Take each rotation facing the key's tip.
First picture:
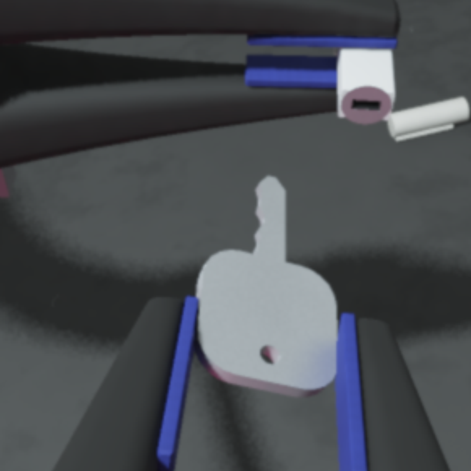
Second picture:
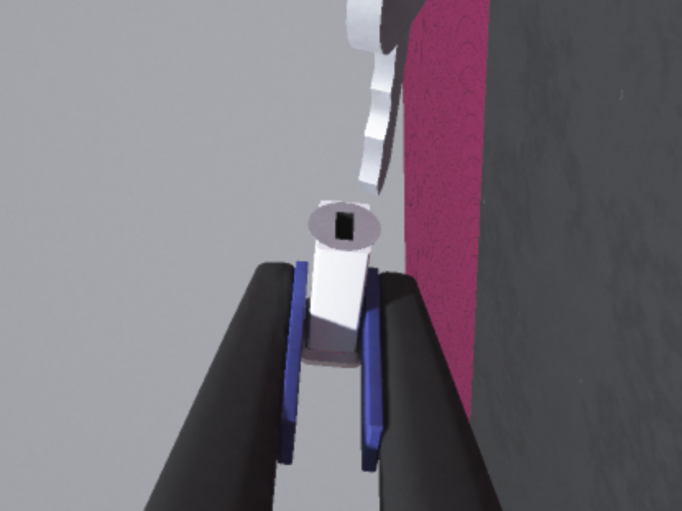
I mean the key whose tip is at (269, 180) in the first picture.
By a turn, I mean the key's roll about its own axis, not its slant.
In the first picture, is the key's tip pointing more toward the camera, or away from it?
Away
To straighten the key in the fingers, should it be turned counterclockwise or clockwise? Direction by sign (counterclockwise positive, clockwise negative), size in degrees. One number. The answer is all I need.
-15.8
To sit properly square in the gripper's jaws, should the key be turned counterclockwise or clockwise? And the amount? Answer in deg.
15.8 degrees clockwise
